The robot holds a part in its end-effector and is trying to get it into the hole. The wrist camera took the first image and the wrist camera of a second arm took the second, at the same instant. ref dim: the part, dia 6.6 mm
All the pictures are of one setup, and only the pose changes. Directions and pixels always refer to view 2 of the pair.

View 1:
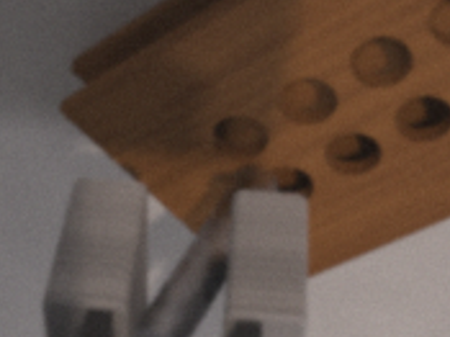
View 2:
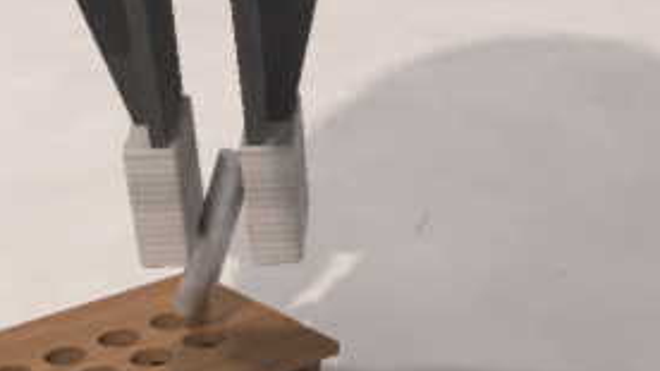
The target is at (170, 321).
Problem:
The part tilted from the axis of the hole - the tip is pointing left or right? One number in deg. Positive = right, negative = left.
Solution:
-21
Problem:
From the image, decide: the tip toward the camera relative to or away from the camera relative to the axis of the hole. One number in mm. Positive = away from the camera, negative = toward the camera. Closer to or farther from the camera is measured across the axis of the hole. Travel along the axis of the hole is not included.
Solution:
-3
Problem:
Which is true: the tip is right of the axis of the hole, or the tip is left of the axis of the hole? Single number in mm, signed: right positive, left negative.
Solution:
3

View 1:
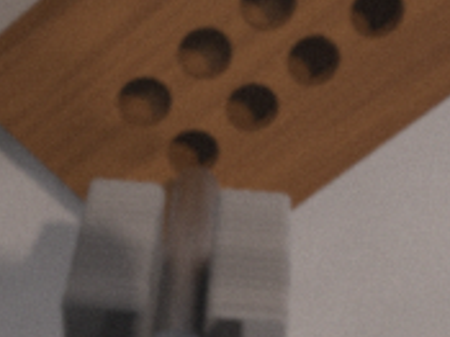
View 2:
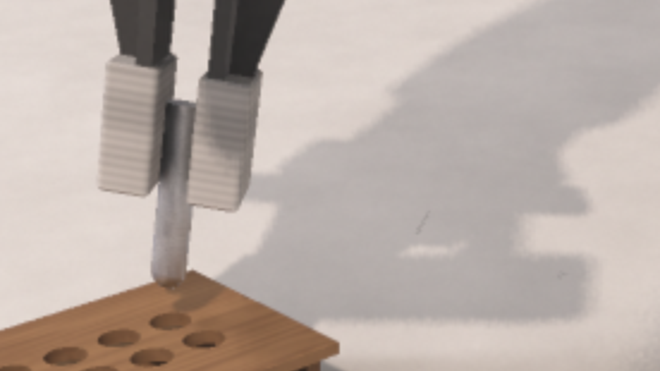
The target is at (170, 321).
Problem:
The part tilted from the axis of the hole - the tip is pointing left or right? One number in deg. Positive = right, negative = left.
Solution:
-12
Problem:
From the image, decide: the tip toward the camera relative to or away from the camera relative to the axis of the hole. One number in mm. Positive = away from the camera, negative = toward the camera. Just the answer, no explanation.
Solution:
0
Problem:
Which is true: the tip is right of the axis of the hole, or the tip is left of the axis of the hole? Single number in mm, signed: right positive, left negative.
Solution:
0

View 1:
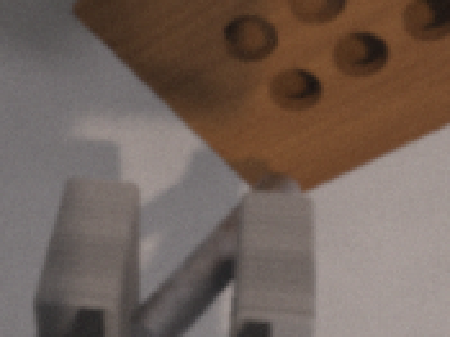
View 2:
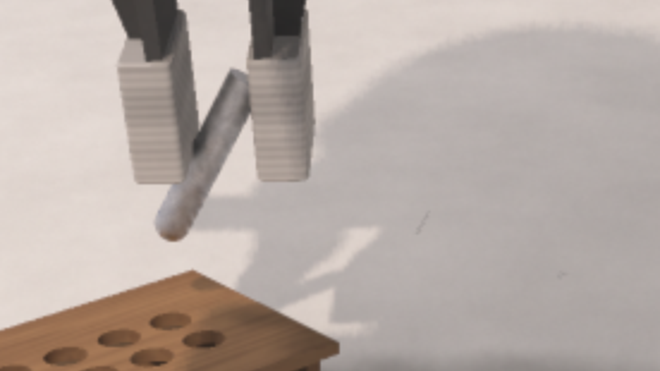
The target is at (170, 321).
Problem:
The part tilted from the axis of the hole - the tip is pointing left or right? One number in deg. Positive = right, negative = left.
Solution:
-32
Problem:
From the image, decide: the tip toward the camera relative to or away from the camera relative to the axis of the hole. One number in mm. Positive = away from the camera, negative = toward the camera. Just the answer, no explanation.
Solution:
4
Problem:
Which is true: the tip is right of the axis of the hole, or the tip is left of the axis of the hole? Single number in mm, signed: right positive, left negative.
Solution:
1
